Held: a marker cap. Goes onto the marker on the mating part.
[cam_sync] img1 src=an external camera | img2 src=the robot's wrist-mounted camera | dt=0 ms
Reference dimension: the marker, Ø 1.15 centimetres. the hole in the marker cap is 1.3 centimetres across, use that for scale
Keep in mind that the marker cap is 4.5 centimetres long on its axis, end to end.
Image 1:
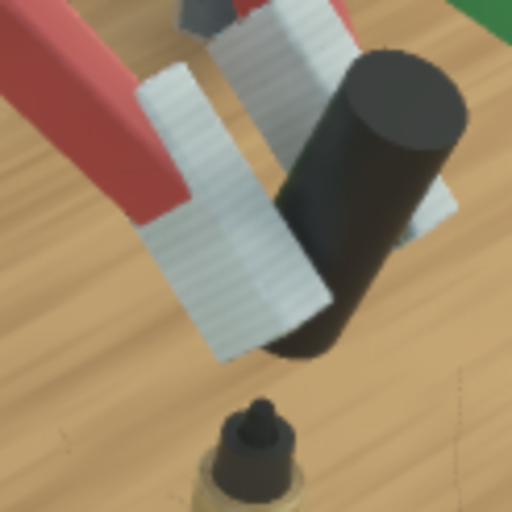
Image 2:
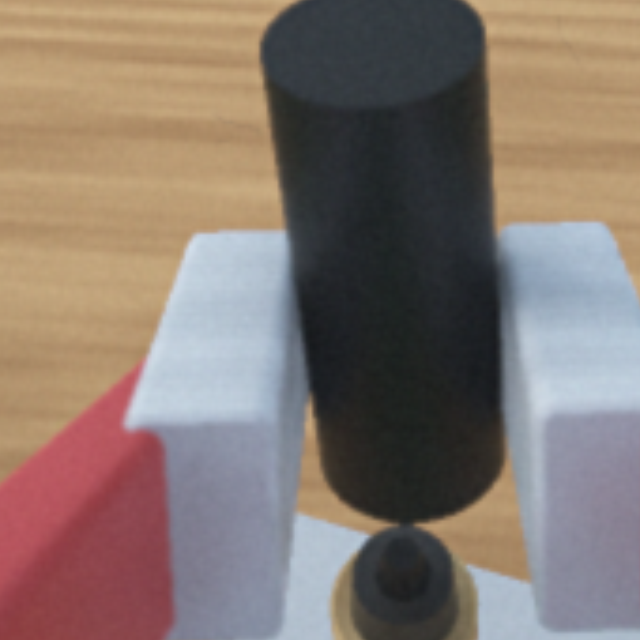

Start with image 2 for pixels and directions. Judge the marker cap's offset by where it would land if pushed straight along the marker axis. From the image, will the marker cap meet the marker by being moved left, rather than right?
Yes

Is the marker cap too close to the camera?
No.

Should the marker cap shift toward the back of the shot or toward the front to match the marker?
Toward the front

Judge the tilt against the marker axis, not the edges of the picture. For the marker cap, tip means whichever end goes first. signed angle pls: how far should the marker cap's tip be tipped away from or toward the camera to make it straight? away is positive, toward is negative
+16°

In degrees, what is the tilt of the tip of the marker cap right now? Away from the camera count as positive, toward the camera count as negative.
-16°

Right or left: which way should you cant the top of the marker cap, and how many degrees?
Right, 3 degrees
